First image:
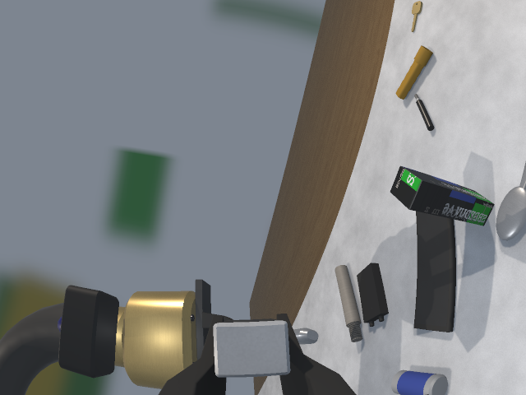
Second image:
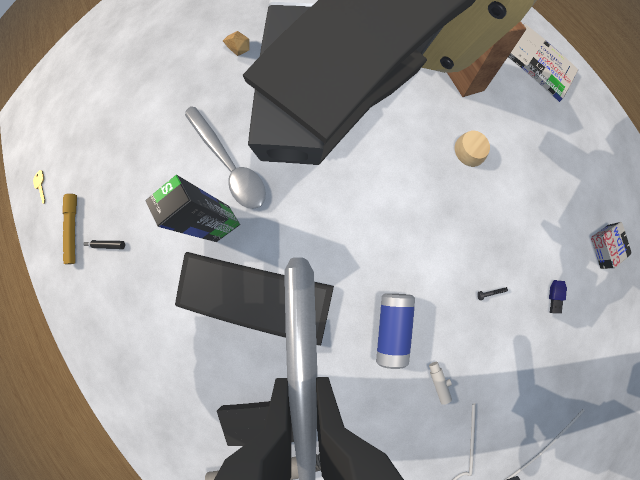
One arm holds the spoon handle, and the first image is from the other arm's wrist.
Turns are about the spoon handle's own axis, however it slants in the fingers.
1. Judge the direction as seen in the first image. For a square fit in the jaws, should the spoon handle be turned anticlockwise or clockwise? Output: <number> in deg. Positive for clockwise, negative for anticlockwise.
-22
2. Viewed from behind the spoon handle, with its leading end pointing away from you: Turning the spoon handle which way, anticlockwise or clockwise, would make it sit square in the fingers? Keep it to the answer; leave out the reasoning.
clockwise
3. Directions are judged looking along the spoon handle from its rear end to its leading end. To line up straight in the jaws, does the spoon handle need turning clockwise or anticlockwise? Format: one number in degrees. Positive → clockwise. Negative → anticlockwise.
22
